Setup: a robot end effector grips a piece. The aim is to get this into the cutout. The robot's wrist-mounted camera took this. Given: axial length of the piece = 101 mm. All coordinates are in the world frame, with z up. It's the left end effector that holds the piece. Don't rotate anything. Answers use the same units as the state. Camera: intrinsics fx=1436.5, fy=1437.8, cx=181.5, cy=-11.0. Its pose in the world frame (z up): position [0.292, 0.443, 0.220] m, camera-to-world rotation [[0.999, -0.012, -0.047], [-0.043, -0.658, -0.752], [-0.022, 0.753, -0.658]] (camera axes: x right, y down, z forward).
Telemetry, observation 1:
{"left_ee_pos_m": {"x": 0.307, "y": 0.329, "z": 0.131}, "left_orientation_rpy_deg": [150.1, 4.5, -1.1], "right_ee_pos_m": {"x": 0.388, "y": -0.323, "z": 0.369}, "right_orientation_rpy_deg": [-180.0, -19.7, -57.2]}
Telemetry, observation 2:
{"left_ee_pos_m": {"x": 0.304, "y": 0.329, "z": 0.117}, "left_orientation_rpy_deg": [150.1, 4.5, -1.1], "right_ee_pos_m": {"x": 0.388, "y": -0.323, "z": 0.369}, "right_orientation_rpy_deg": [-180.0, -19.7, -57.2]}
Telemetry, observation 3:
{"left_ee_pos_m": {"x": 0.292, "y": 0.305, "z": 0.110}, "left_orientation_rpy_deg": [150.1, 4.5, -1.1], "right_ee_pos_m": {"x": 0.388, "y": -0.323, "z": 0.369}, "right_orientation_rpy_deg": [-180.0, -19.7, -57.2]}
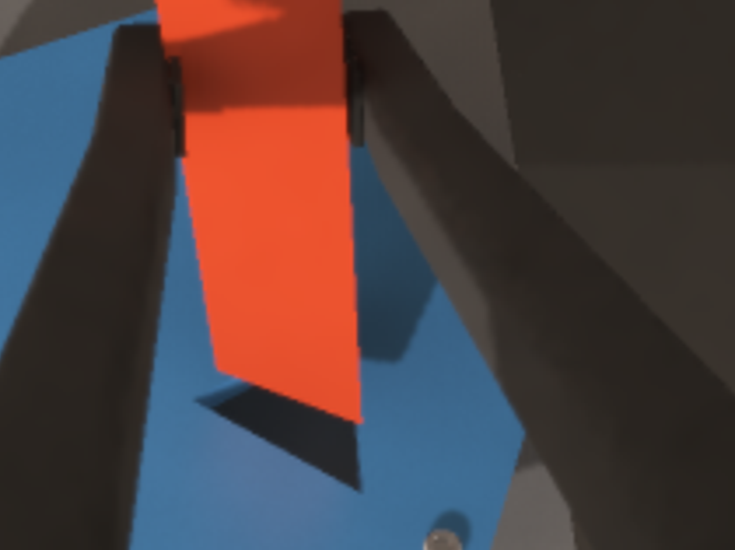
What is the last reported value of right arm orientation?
[-180.0, -19.7, -57.2]

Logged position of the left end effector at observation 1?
{"x": 0.307, "y": 0.329, "z": 0.131}

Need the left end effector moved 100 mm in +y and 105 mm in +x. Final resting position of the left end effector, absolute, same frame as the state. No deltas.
{"x": 0.397, "y": 0.405, "z": 0.110}

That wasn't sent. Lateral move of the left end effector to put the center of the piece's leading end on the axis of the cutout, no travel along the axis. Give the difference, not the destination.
{"x": -0.001, "y": 0.000, "z": 0.004}
